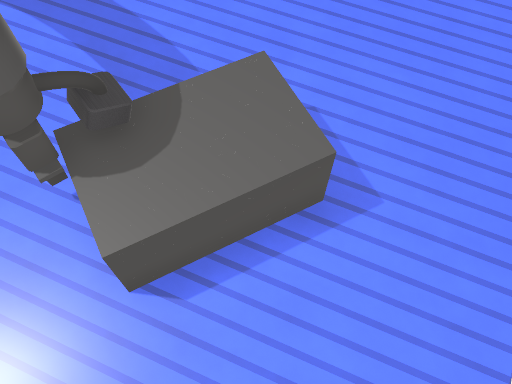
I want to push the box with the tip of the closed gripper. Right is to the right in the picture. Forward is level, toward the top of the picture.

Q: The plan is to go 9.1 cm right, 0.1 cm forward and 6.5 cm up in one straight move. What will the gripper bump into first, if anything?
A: The box
